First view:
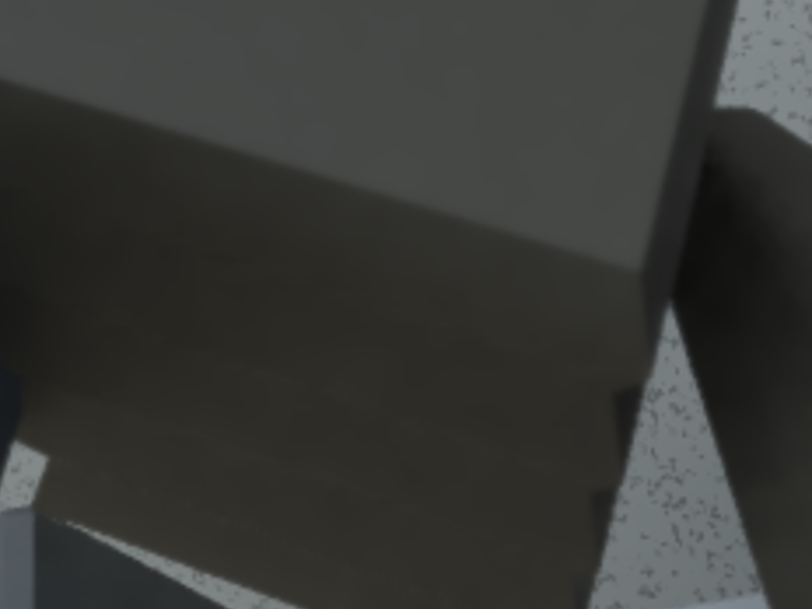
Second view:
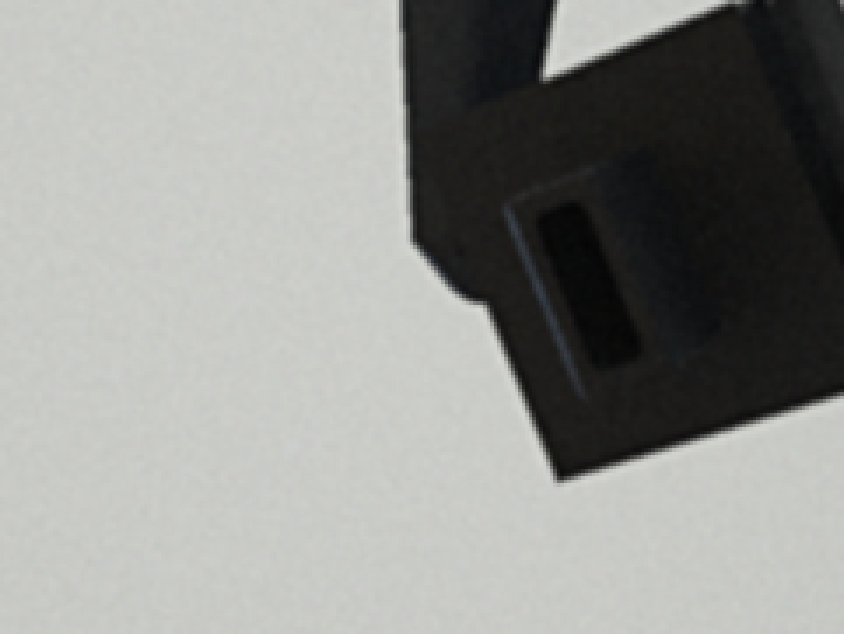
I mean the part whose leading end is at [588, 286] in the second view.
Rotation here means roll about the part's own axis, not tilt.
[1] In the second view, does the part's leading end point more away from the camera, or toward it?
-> toward
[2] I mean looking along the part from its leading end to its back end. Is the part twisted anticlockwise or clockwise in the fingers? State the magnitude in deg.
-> 18° anticlockwise
